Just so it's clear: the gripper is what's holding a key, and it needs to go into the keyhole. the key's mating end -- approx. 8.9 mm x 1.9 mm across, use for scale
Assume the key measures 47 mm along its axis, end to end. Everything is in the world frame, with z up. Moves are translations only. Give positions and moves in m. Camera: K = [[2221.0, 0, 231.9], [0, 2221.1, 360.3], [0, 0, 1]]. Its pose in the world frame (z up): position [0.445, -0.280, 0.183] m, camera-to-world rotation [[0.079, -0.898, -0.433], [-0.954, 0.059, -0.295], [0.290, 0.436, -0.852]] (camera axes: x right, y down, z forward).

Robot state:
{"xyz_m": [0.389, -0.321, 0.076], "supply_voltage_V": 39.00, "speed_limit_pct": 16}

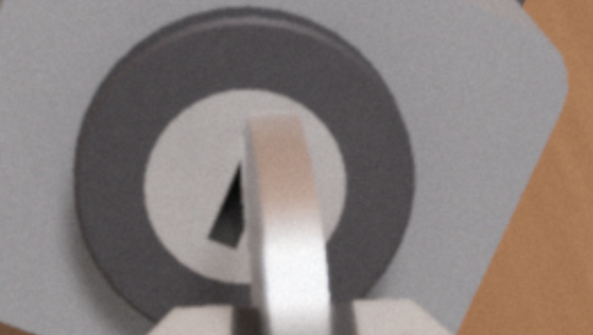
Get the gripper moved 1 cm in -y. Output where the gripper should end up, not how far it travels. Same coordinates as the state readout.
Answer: [0.389, -0.331, 0.076]
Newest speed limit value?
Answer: 16%
